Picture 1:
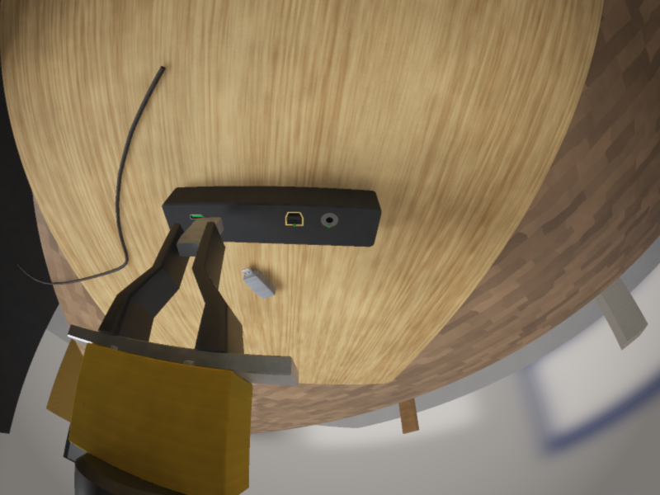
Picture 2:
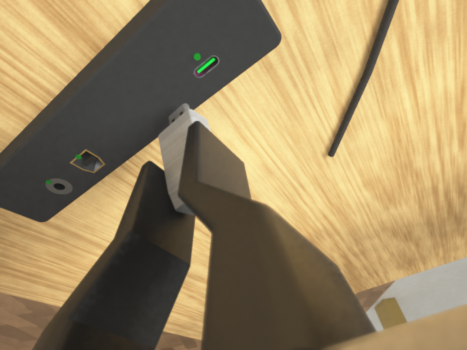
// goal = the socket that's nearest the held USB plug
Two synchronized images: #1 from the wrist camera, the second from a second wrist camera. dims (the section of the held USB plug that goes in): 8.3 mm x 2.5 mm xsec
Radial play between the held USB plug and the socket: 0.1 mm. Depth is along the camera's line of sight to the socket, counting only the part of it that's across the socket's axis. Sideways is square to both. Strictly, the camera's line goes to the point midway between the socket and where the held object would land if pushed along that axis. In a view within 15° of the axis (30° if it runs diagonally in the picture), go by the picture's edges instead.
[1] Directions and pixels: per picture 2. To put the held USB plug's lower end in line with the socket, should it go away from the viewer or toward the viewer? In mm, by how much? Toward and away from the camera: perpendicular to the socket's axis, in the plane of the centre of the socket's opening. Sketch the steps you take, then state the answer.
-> Picture 2: tip at (178, 111), socket at (206, 66)
Picture 1: tip at (215, 218), socket at (196, 216)
Let g be the gap along the axis, d the offset away from picture 2's camera, and s the offset to the right in picture 2
s ≈ -9.5 mm
In picture 2 it looks 12.1 mm out along the axis: 0.44 g + 0.89 d + 0.1 s = 12.1
In picture 1 it looks -4.6 mm out along the axis: 0.69 g - 0.73 d - 0.01 s = -4.6
Solving: g = 5.7 mm, d = 11.8 mm
Answer: toward, 11.8 mm
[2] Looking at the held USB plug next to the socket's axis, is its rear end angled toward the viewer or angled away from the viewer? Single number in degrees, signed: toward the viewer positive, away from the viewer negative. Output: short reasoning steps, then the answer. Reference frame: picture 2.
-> If it were straight, the held USB plug would be seen about 34° from end-on
It's seen about 43° from end-on
Its rear end leans 43 - 34 = 9° away from the viewer, so its tip points toward the viewer
Answer: -9
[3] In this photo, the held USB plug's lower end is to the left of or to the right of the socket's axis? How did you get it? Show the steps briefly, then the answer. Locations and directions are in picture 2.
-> Tip at (178, 111), socket at (206, 66)
Gap along the axis ≈ 5.7 mm
Pushed straight in, it lands at (178, 101)
Its miss has a component of 30.1 px to the left
Scale that way ≈ 3.17 px/mm
Offset = 30.1 / 3.17 = 9.5 mm
Answer: left
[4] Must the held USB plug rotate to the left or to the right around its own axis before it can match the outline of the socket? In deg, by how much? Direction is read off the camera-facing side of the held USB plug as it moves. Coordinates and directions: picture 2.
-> right, 4 degrees
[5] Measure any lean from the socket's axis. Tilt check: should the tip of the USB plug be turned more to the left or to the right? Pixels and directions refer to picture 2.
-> right
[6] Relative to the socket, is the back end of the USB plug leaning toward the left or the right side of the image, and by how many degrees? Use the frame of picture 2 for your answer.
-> Toward the right side, 9 degrees
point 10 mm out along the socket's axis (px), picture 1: (190, 227)
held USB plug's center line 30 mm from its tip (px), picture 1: (192, 245)
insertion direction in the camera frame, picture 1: [-0.02, -0.68, 0.74]
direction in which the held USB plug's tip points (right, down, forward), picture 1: [-0.02, -0.50, 0.87]
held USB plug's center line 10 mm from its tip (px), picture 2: (184, 134)
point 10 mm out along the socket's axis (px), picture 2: (208, 83)
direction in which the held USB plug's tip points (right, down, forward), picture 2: [-0.27, -0.81, 0.52]
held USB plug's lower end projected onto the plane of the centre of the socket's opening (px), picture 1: (218, 212)
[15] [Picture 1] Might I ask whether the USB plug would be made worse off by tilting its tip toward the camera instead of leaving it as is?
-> No
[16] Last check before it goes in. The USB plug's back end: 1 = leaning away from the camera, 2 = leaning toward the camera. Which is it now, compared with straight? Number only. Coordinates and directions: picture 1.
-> 2
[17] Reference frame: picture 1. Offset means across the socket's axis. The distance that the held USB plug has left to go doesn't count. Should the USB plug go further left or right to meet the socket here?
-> left
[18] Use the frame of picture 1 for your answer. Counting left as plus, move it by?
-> 10.1 mm
